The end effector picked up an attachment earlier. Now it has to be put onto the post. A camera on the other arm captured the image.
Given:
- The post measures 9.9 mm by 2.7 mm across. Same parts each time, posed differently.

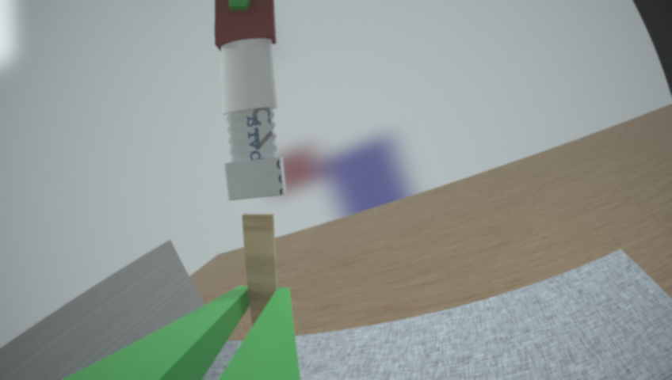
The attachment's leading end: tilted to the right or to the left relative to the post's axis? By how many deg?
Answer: 5° right
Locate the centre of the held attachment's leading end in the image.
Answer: [258, 195]
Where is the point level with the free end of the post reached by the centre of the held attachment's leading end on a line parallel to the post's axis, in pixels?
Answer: [259, 215]

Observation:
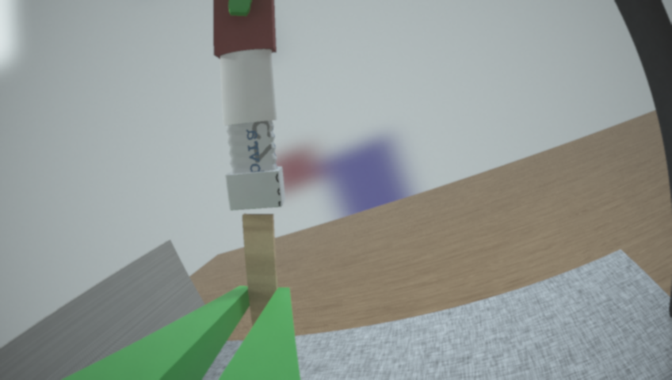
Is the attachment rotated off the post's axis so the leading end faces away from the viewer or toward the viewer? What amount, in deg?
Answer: 5° away
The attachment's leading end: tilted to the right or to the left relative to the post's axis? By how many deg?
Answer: 5° right
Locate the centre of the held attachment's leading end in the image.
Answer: [258, 205]
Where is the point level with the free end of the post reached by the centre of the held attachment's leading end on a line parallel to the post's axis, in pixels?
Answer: [258, 213]

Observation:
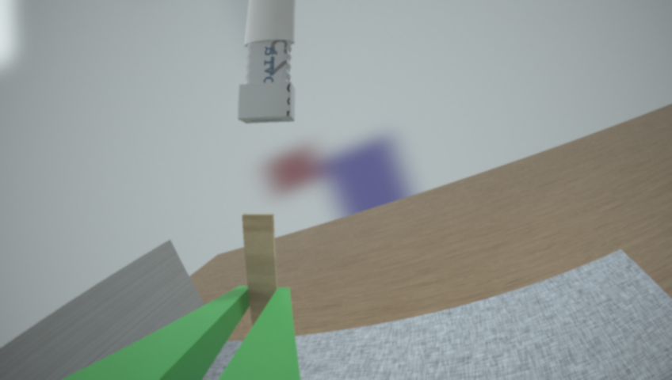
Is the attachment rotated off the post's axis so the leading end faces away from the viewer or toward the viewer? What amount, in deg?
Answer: 2° toward
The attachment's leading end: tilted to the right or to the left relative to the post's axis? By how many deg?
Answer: 1° left
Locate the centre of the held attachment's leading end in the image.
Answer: [266, 120]
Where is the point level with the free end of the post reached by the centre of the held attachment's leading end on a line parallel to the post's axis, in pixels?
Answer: [268, 212]

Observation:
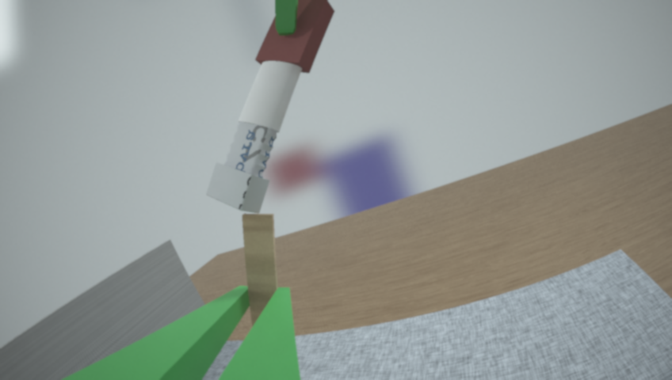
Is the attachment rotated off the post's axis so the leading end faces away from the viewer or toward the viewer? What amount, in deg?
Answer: 2° toward
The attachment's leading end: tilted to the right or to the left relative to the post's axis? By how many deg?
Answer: 20° left
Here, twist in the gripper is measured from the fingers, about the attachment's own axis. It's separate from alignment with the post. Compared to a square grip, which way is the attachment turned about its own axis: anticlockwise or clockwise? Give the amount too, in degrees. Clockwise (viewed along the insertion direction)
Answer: 27° clockwise
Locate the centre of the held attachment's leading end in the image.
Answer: [231, 204]
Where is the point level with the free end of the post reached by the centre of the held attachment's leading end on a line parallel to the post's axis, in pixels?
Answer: [232, 213]

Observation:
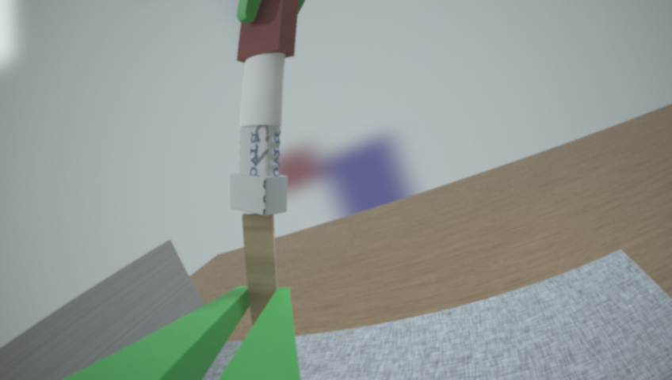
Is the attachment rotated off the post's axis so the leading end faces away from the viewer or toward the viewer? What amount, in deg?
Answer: 1° away
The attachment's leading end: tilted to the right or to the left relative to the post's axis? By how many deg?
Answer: 3° left
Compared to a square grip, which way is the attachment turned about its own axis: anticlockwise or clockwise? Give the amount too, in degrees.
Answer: 13° anticlockwise
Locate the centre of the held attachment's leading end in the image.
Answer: [257, 210]
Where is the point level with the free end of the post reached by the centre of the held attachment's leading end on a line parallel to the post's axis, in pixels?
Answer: [257, 214]

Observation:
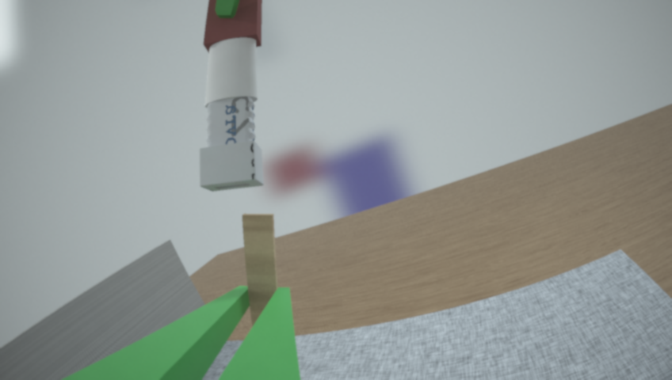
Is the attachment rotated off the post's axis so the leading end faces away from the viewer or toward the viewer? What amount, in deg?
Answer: 15° toward
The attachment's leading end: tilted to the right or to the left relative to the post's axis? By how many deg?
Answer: 1° right
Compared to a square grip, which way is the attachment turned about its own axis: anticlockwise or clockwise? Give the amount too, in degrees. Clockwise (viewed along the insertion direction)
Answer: 1° anticlockwise
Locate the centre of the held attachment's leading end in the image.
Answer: [232, 186]
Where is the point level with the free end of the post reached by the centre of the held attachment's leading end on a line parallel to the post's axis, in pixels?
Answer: [234, 219]

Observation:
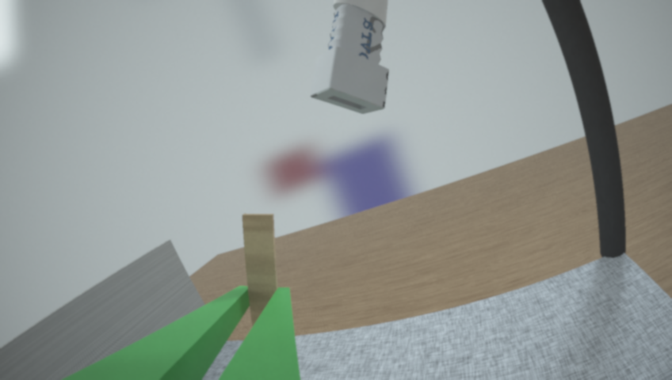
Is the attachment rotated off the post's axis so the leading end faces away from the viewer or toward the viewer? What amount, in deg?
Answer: 7° toward
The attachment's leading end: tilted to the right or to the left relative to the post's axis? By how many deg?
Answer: 10° left
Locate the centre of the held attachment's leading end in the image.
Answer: [347, 102]
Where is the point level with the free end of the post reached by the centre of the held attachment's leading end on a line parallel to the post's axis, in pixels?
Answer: [348, 226]

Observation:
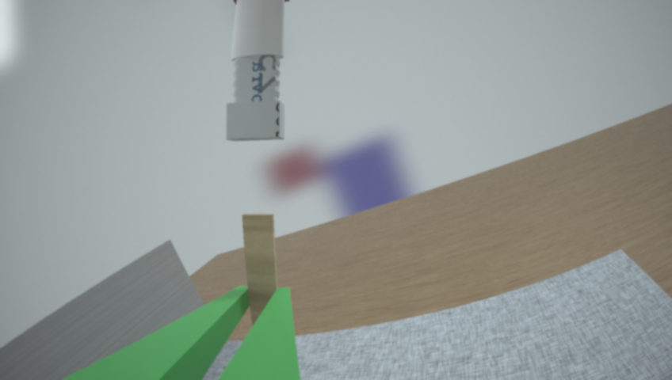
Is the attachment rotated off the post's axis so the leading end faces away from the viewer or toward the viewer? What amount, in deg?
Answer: 0°
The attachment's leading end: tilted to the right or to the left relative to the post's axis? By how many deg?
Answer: 0°
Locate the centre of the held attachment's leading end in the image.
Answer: [255, 139]
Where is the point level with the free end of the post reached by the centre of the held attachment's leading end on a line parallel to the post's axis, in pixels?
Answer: [257, 214]
